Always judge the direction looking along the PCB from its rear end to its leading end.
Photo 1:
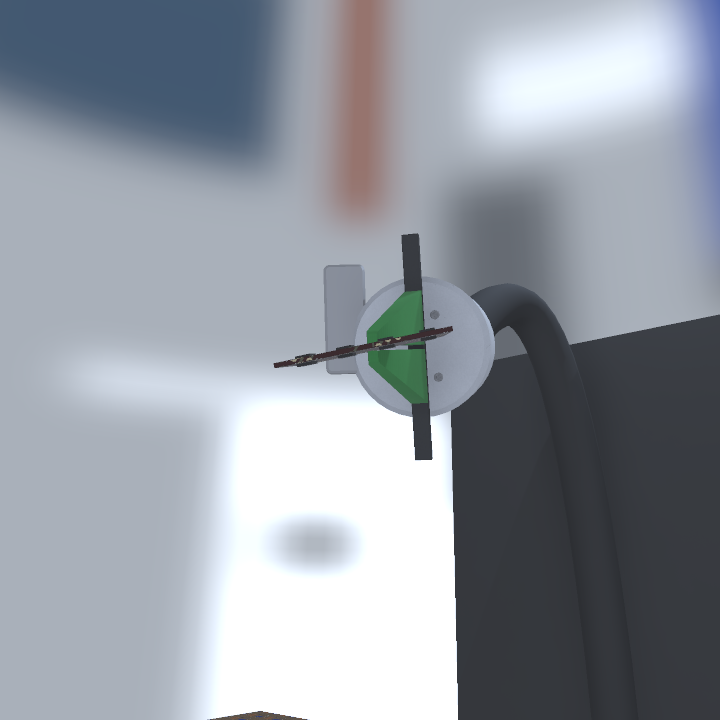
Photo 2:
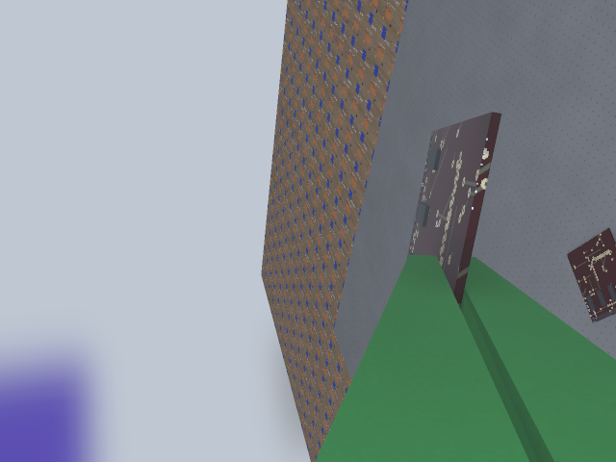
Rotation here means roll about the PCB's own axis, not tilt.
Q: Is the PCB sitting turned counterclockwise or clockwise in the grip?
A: clockwise
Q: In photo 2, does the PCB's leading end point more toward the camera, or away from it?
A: away
